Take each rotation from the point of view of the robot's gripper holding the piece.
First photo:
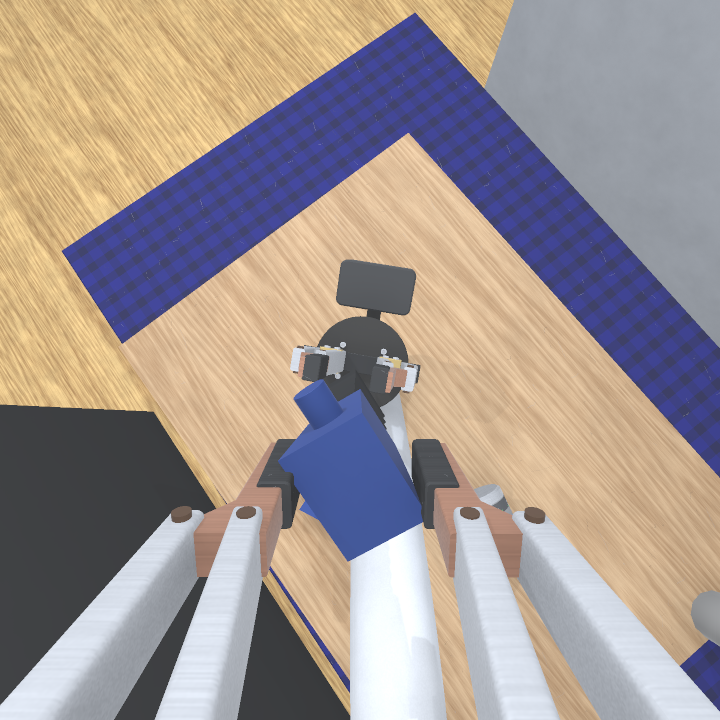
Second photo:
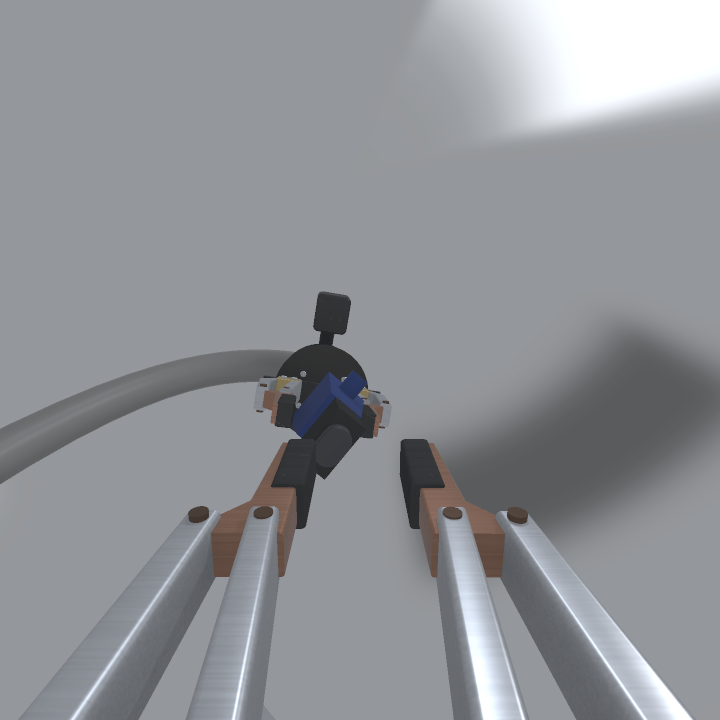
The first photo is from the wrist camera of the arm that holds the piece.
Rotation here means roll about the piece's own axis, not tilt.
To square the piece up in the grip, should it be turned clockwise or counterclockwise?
clockwise
